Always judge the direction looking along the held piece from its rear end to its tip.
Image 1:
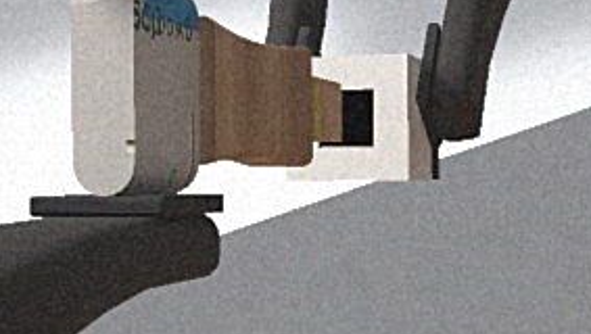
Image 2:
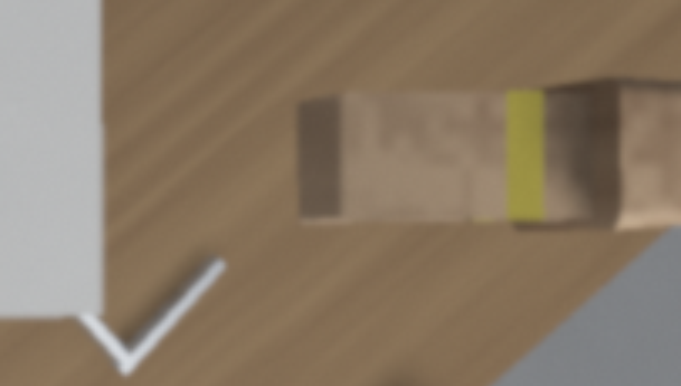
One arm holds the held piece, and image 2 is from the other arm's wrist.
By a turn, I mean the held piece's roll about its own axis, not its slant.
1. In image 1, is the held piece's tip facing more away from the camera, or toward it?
Away
